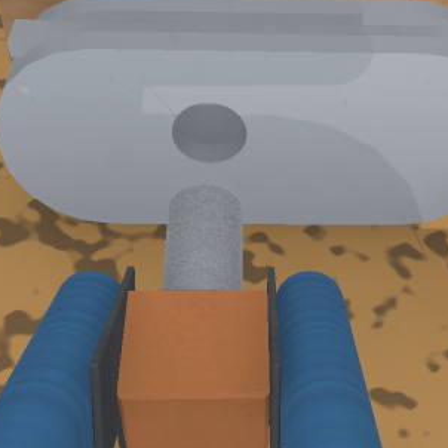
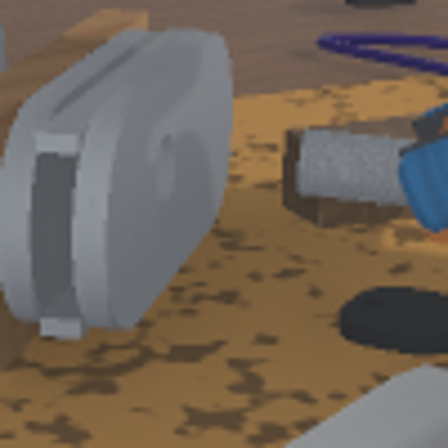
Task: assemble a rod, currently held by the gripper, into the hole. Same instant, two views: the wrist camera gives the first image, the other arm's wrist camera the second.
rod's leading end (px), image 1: x=205, y=211
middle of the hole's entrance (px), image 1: x=209, y=133
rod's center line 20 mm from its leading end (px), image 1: x=201, y=318
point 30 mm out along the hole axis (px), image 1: x=202, y=259
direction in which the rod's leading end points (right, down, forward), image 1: [-0.04, -0.72, 0.69]
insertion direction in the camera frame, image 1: [-0.04, -0.69, 0.72]
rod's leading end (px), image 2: x=303, y=161
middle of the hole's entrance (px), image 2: x=165, y=171
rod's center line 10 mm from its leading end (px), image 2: x=363, y=168
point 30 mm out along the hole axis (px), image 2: x=342, y=184
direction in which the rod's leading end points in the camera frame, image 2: [-0.98, -0.12, 0.15]
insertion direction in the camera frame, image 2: [-0.98, -0.08, 0.18]
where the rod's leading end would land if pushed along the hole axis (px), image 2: x=165, y=151
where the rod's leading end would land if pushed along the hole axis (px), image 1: x=210, y=117
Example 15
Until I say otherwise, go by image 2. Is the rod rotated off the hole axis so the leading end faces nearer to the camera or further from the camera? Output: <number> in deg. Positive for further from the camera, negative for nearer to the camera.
-1
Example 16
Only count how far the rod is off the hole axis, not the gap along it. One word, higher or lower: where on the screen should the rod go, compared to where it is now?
lower
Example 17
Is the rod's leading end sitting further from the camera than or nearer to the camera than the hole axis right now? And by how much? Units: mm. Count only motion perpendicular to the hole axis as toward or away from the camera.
0.6 mm nearer
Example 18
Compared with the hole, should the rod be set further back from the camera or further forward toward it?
Further back
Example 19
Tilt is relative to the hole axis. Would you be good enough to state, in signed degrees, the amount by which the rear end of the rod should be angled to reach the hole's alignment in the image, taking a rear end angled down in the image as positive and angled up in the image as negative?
-2°
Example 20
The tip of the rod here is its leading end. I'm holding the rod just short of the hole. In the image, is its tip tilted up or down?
Up
